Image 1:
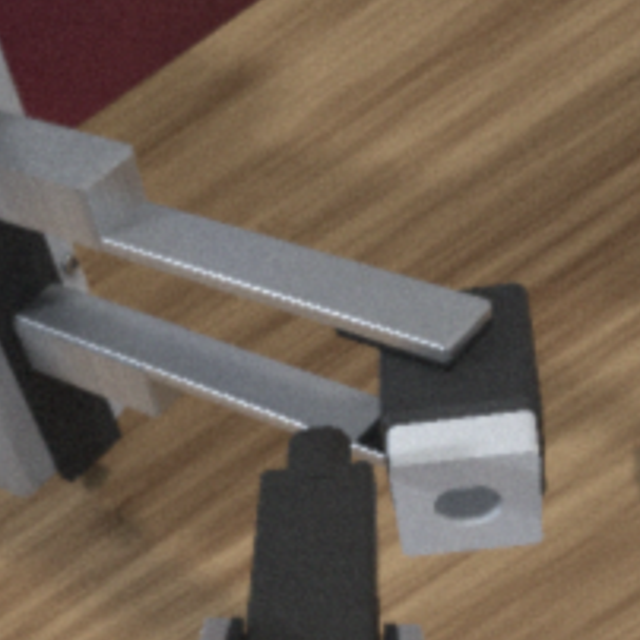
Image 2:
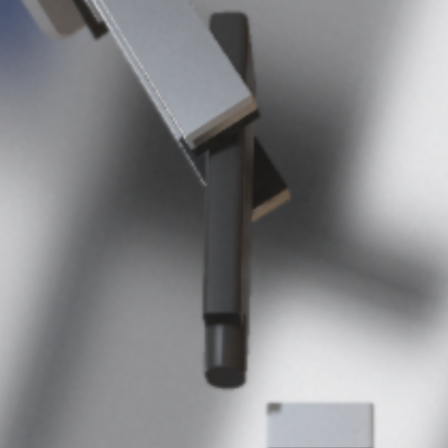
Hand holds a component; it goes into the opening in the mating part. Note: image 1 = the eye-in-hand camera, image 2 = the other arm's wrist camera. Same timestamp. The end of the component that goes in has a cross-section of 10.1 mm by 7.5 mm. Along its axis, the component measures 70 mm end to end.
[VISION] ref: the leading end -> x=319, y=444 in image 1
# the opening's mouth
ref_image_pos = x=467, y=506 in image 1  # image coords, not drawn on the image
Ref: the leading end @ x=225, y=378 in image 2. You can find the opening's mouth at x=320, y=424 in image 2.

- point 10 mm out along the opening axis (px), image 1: x=470, y=550
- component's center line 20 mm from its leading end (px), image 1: x=316, y=536
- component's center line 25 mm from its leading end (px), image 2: x=228, y=254
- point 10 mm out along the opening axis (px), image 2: x=320, y=379
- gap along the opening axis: 0.0 cm
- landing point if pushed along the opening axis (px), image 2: x=225, y=380
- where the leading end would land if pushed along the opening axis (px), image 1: x=320, y=442

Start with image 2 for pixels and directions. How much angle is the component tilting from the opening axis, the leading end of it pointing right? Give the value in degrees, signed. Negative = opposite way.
0

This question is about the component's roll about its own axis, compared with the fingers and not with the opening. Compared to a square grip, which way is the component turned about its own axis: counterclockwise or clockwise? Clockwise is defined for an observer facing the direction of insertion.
counterclockwise

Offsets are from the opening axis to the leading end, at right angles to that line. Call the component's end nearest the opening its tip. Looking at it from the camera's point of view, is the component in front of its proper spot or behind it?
front

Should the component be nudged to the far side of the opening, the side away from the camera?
Yes

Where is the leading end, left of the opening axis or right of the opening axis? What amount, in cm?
1.8 cm left

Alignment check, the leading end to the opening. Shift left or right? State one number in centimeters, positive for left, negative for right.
-1.8

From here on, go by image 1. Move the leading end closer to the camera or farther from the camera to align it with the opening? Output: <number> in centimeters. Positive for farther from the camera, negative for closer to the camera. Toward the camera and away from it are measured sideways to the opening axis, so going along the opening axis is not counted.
1.5

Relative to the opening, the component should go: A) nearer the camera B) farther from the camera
B
